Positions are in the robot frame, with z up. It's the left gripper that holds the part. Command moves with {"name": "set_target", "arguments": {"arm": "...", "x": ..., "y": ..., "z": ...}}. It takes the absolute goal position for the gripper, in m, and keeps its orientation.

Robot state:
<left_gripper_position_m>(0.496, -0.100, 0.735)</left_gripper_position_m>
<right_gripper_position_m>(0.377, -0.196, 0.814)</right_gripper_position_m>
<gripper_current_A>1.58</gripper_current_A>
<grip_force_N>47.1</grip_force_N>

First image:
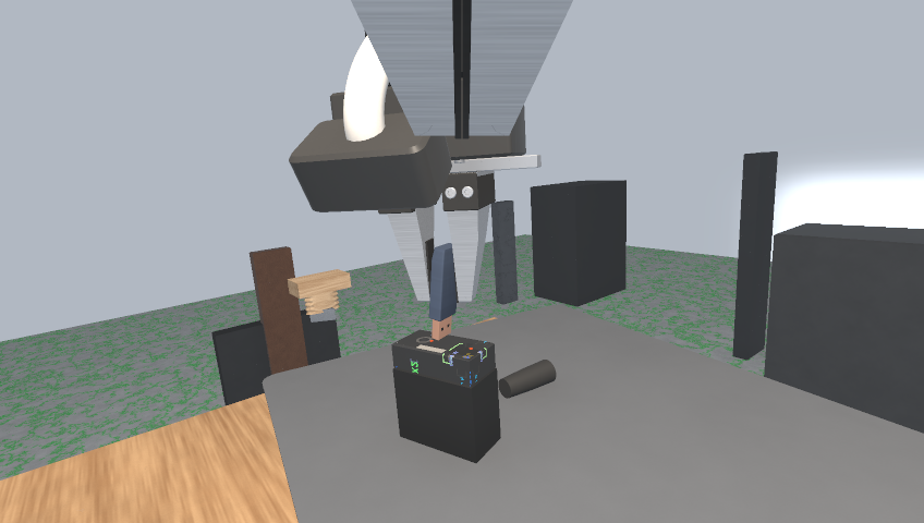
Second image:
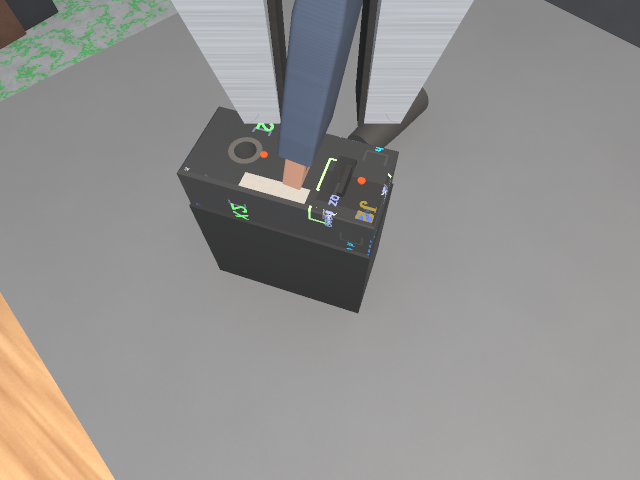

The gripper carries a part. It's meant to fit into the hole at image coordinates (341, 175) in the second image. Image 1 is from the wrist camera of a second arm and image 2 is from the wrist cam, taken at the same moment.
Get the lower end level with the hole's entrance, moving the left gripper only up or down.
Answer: {"name": "set_target", "arguments": {"arm": "left", "x": 0.496, "y": -0.100, "z": 0.727}}
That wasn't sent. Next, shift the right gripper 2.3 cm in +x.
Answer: {"name": "set_target", "arguments": {"arm": "right", "x": 0.400, "y": -0.196, "z": 0.814}}
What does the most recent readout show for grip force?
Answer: 47.1 N
